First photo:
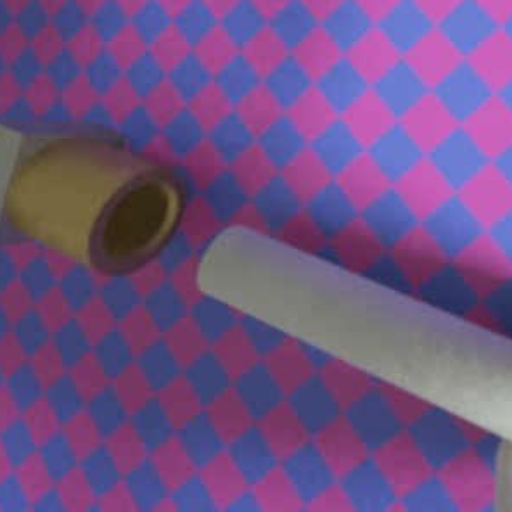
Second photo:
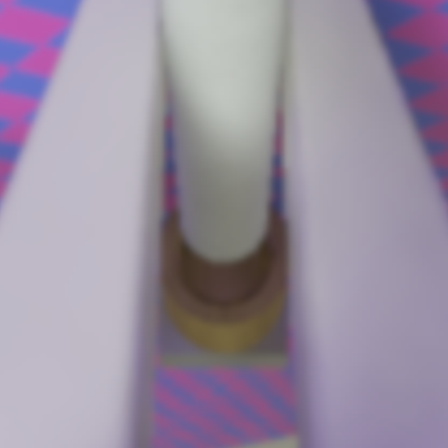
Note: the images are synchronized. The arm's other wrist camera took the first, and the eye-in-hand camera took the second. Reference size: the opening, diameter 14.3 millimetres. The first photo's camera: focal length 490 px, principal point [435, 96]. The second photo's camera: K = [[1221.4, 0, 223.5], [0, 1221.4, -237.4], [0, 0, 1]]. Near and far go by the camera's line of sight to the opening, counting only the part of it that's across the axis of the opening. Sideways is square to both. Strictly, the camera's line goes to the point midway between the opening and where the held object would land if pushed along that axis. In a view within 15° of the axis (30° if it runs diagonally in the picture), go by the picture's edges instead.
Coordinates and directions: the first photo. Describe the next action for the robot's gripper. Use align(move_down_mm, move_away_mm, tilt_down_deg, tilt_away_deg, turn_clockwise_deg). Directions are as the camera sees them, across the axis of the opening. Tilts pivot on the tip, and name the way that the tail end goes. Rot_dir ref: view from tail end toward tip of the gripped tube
align(0.0, 0.2, 0, 0, 0)

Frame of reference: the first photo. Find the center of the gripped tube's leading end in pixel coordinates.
[224, 258]

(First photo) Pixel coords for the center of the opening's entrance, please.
[142, 221]

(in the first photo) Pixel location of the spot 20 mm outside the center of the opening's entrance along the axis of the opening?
[224, 258]

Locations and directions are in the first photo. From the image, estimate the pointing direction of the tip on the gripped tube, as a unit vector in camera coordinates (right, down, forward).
[-0.92, -0.27, 0.28]

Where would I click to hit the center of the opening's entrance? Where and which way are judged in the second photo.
[223, 252]

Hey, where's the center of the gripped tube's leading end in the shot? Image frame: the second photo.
[223, 216]

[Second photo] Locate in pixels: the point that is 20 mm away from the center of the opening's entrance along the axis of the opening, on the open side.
[223, 215]

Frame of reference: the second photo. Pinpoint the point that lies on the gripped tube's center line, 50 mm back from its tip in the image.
[223, 85]

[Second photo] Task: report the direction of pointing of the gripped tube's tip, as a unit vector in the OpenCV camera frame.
[0.00, 0.60, 0.80]

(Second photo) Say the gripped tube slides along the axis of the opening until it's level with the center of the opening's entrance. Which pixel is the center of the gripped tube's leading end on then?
[223, 253]

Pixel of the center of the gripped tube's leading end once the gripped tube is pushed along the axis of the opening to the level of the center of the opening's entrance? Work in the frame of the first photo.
[142, 221]
